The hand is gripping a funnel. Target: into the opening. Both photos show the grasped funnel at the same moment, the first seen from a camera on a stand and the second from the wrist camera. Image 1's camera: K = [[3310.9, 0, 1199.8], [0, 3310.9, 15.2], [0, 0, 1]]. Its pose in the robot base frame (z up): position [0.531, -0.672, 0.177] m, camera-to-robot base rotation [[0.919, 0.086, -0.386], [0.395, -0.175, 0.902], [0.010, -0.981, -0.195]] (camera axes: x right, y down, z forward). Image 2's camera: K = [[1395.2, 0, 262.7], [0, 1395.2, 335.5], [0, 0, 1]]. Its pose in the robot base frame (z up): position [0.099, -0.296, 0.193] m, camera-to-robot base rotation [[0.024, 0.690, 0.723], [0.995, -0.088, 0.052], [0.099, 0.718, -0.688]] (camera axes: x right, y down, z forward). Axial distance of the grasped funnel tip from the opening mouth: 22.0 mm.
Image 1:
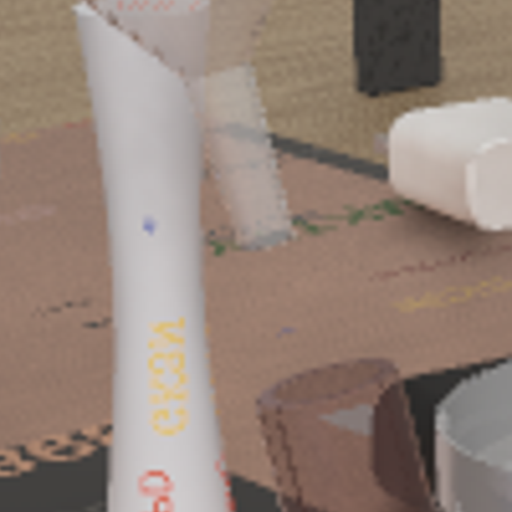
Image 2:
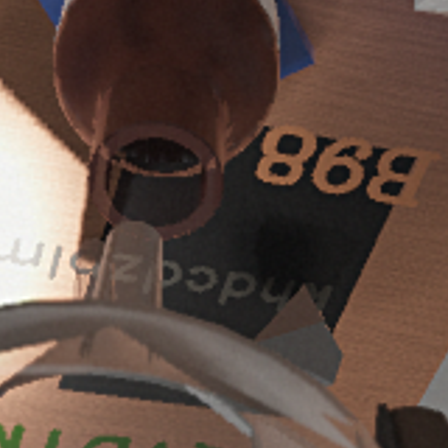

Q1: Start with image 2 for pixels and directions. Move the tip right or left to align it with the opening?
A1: Right
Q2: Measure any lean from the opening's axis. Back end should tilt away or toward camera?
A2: away
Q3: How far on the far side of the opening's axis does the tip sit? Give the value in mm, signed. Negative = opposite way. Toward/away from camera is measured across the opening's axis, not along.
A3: -3
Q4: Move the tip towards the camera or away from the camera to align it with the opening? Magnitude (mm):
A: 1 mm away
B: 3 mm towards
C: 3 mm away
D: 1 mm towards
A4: C
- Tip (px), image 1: (267, 242)
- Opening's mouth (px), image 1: (326, 382)
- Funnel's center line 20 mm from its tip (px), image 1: (228, 109)
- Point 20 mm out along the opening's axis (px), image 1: (293, 251)
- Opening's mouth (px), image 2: (155, 183)
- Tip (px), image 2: (134, 245)
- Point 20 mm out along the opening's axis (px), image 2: (148, 255)
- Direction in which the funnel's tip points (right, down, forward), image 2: [-0.01, -0.55, 0.83]
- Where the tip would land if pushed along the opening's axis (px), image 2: (143, 166)
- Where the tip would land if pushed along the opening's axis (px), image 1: (303, 387)
